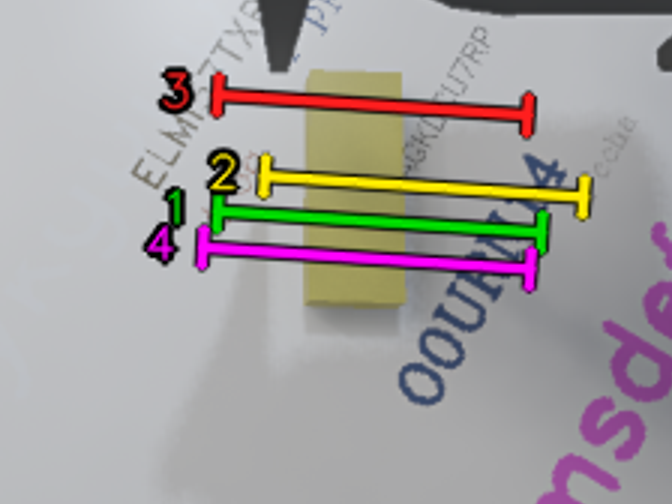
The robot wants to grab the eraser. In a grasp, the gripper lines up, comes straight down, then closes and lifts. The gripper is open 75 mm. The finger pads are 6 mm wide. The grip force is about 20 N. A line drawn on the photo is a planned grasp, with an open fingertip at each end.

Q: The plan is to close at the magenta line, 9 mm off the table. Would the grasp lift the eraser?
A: Yes
